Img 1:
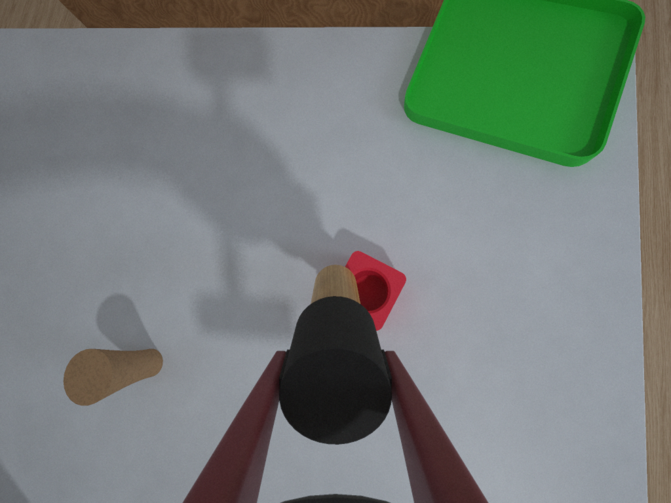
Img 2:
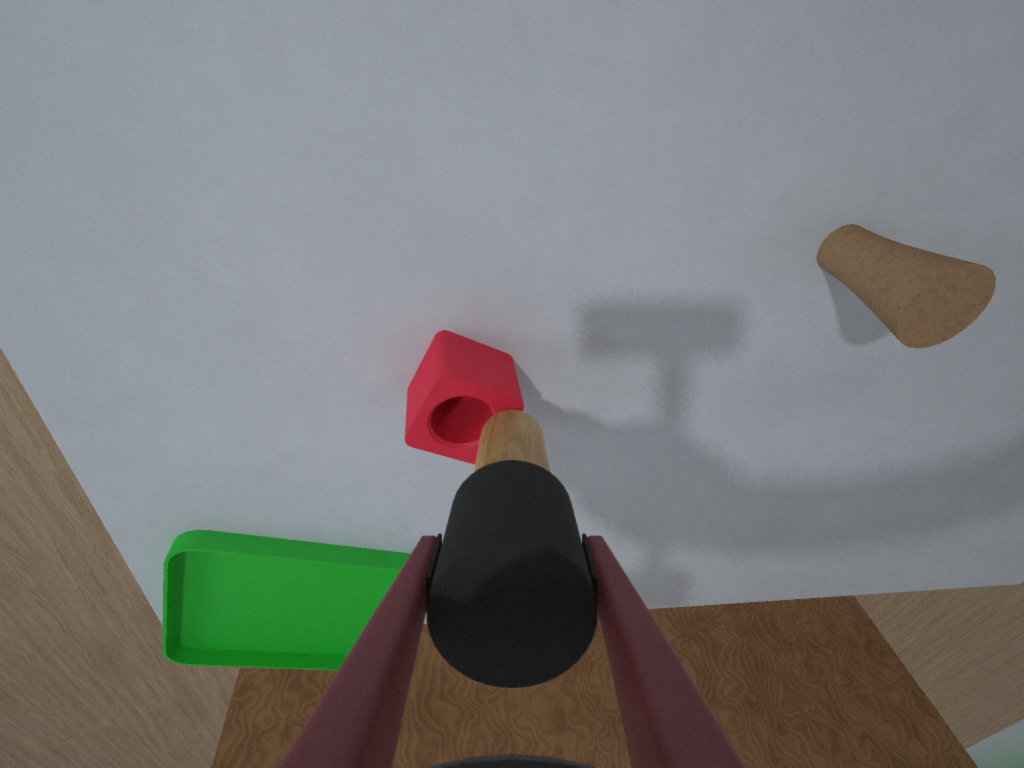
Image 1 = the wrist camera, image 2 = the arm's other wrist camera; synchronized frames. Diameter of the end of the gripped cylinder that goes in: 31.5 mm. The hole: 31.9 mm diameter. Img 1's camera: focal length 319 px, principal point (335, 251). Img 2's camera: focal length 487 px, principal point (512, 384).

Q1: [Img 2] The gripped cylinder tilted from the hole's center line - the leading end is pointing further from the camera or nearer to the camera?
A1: further
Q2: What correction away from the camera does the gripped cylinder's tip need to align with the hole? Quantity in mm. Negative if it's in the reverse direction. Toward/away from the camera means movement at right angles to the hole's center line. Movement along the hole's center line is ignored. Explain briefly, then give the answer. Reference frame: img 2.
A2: Leading end at (512, 438), hole at (462, 423)
Gap along the axis ≈ 9.7 mm
Pushed straight in, it lands at (509, 425)
Its miss has a component of 8.9 px further from the camera
Scale that way ≈ 1.45 px/mm
Offset = 8.9 / 1.45 = 6.1 mm
Final answer: -6.1
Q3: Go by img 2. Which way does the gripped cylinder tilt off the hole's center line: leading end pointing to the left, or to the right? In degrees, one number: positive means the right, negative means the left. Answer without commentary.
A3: +5
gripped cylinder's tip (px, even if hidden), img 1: (335, 283)
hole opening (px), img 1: (367, 290)
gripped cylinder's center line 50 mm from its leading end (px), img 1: (335, 310)
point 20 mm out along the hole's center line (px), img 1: (366, 288)
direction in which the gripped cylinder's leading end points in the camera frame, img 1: [0.00, -0.23, 0.97]
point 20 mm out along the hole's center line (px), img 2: (464, 451)
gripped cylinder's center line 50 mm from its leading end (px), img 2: (512, 481)
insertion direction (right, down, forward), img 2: [-0.13, -0.60, 0.79]
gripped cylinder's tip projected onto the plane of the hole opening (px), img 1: (337, 284)
